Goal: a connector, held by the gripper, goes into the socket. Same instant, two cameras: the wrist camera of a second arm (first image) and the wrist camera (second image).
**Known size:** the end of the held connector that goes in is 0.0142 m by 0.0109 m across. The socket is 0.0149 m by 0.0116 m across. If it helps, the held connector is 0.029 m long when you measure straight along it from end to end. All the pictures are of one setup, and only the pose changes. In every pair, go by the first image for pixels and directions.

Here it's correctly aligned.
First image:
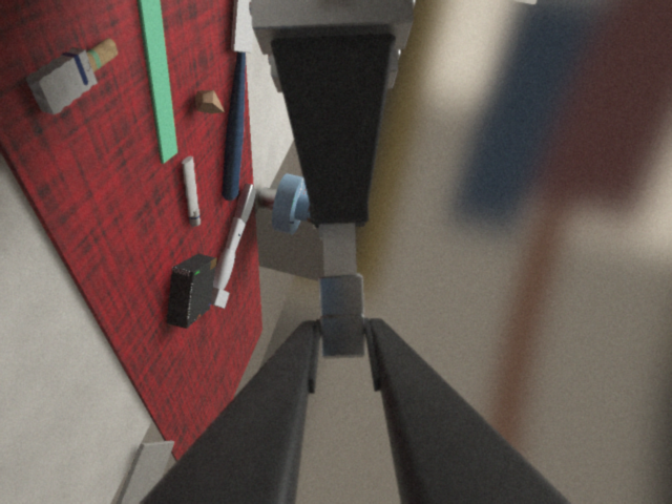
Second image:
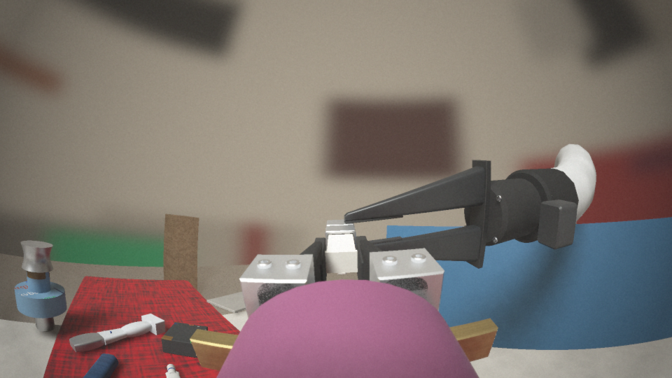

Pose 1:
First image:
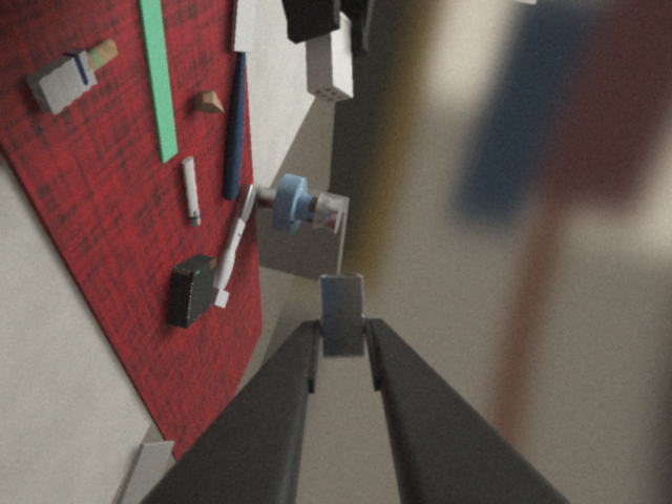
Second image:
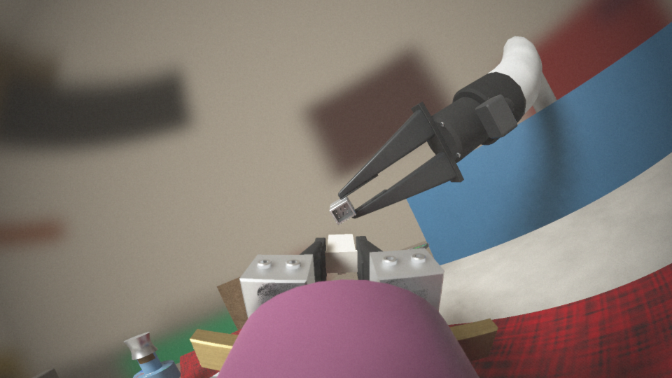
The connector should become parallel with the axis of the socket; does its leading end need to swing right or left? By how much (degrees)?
0.0 degrees

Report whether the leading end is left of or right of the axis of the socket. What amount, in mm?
1.3 mm left
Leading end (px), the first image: (330, 95)
